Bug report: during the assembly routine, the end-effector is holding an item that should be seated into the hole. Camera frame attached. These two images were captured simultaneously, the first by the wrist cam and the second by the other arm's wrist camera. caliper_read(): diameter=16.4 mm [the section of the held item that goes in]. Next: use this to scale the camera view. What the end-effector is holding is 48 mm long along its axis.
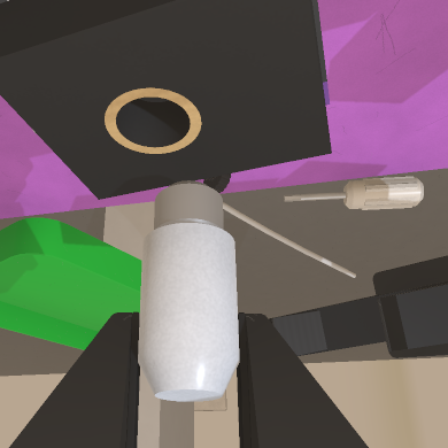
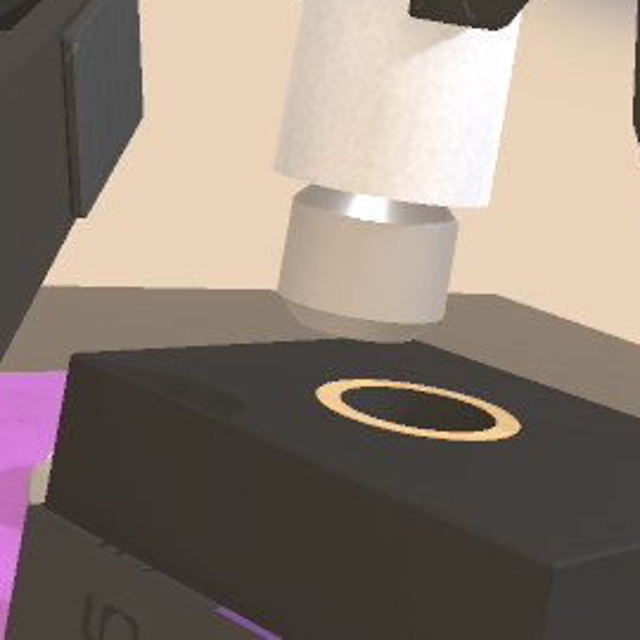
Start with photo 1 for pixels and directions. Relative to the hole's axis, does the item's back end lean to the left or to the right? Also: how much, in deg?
0.0°

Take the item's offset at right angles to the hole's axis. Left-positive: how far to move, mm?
8.6 mm

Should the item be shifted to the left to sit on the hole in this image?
Yes

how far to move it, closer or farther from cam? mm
closer, 13.2 mm

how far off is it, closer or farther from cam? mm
farther, 13.2 mm
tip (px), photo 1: (188, 194)
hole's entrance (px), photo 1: (153, 123)
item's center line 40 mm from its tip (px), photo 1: (188, 355)
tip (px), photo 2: (356, 327)
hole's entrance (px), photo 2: (418, 408)
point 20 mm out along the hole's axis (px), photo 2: (450, 221)
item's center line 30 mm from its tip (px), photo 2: (408, 23)
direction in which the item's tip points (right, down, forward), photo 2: [-0.17, 0.99, -0.02]
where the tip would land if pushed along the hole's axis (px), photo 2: (338, 429)
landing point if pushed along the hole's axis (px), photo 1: (188, 160)
